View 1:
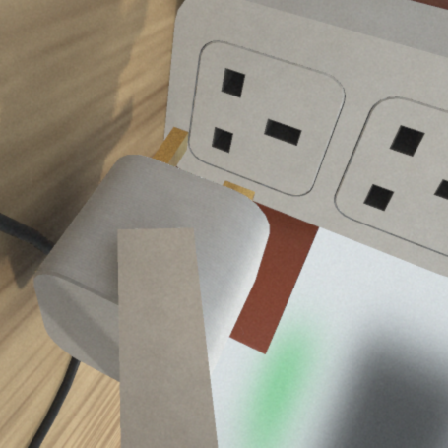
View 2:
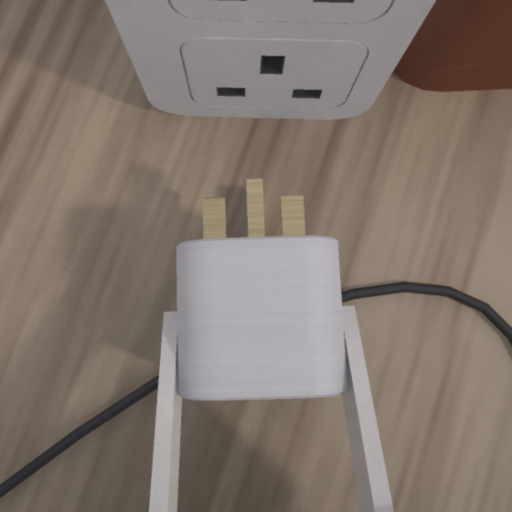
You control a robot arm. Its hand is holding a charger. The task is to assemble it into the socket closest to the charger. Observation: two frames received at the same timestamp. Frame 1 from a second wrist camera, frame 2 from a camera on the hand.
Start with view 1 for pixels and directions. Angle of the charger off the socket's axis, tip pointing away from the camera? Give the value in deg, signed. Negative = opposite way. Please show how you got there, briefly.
Tip at (212, 179)
50 mm back along its center line: (118, 340)
If it were straight, that would be at (116, 331)
The difference has a component of 6.6 px away from the camera
At about 2.06 px/mm, that's 6.6 / 2.06 = 3.2 mm
Its tail end leans asin(3.2 / 50) = 4° that way, so its tip points towards the camera
Answer: -4
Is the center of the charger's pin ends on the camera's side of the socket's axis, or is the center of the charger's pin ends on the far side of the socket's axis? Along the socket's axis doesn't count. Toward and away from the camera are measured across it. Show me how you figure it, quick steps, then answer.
View 1: tip at (212, 179), socket at (257, 123)
View 2: tip at (253, 188), socket at (270, 78)
Let g be the gap along the axis, d the offset away from view 1's camera, and s the offset to the right in view 1
s ≈ -2.6 mm
In view 1 it looks 17.8 mm out along the axis: 0.66 g + 0.75 d + 0.01 s = 17.8
In view 2 it looks -3.8 mm across the axis (right is positive): 0.96 d + 0.28 s = -3.8
Solving: g = 30.6 mm, d = -3.2 mm
Answer: camera's side
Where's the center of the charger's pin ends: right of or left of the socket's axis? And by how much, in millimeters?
left, 2.6 mm
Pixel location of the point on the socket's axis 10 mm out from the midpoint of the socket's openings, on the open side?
(245, 144)
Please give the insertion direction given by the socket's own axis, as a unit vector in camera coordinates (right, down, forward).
[0.49, -0.64, 0.60]
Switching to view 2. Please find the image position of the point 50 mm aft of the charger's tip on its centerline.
(260, 381)
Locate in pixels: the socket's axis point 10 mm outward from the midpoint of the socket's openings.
(269, 113)
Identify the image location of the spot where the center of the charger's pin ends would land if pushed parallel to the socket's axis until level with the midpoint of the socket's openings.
(256, 80)
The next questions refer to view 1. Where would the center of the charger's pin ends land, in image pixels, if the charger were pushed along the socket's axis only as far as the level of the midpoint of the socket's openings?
(254, 111)
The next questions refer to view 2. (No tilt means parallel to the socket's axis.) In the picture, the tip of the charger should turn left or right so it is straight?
right
